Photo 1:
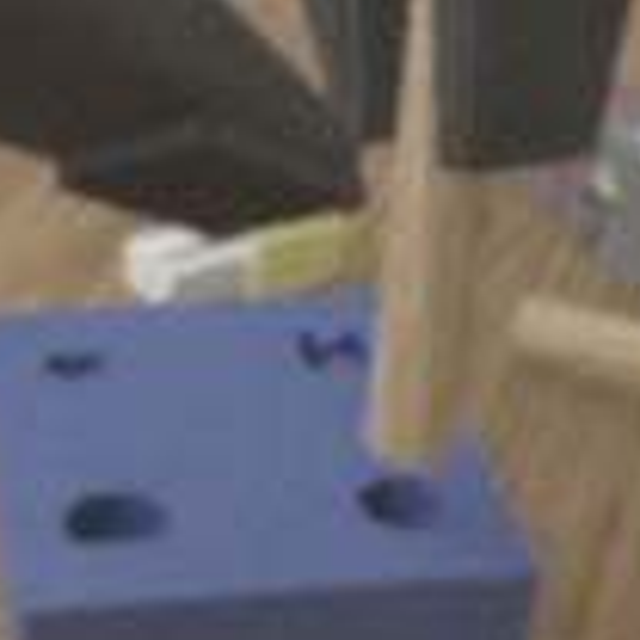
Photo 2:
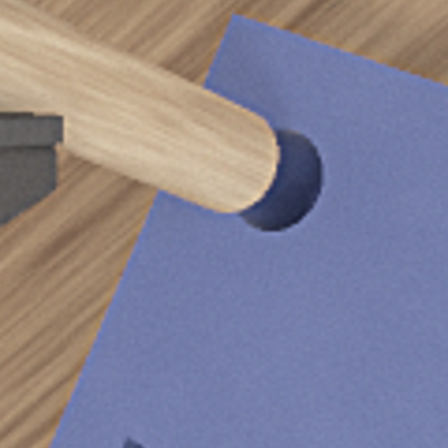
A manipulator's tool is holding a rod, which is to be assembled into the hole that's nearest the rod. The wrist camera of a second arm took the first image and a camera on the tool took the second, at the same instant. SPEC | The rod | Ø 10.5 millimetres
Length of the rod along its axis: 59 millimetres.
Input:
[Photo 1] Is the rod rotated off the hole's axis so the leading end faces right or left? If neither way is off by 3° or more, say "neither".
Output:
neither
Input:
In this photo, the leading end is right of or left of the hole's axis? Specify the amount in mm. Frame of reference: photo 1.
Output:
0 mm
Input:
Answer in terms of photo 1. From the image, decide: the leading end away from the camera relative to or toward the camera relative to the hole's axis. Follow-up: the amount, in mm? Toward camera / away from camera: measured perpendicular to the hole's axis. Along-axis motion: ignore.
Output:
0 mm
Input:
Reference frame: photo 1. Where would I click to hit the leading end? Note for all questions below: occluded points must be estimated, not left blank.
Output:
(411,441)
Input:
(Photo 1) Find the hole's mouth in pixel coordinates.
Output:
(402,502)
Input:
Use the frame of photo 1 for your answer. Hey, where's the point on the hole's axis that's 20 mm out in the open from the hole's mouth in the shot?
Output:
(421,360)
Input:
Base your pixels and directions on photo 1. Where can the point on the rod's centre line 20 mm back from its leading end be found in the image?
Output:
(430,294)
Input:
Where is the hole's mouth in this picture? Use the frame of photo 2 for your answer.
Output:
(275,179)
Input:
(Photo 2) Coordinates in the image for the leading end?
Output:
(230,160)
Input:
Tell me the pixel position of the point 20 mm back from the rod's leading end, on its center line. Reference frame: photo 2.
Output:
(117,110)
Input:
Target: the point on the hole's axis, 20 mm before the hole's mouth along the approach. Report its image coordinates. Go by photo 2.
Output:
(170,132)
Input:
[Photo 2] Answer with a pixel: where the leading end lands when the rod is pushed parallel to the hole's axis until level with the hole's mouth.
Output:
(274,180)
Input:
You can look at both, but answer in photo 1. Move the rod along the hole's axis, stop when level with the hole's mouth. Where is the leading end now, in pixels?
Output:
(403,502)
